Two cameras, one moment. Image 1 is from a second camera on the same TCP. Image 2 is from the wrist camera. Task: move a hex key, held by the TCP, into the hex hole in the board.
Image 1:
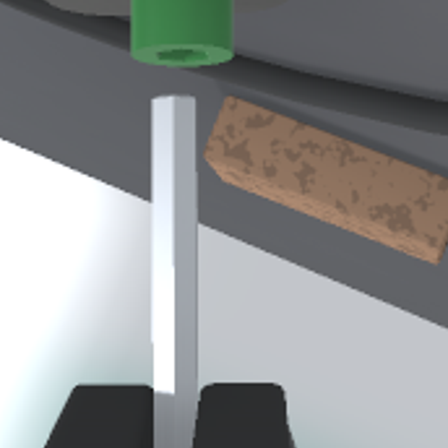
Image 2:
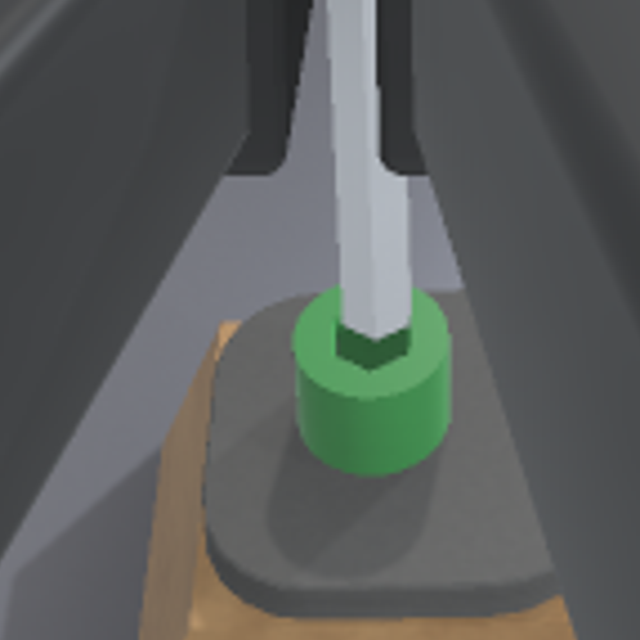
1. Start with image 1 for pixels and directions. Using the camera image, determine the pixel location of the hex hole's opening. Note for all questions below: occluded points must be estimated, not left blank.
(182, 55)
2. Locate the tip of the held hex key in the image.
(174, 98)
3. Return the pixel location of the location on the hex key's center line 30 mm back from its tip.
(176, 391)
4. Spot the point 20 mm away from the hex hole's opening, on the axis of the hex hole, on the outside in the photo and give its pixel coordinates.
(183, 246)
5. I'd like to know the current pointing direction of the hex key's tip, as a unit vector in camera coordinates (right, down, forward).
[-0.01, -1.00, 0.04]
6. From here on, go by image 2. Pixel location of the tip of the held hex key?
(377, 313)
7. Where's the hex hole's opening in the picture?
(371, 336)
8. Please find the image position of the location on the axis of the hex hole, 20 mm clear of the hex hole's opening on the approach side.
(361, 106)
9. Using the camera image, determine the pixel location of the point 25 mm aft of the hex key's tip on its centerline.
(365, 12)
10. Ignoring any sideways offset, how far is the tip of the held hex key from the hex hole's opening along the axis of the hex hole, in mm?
5.1 mm
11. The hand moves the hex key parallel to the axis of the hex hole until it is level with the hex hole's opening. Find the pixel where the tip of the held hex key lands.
(379, 369)
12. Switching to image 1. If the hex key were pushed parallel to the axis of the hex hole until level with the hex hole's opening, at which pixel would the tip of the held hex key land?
(174, 49)
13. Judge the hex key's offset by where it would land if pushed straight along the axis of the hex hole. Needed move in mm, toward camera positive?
-2.9 mm
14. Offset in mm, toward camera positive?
2.9 mm
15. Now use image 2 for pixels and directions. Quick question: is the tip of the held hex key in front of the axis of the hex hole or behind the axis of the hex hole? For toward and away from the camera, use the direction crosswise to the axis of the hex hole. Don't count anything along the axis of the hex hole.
in front
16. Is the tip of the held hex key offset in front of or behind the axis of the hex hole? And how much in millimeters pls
in front, 3.0 mm
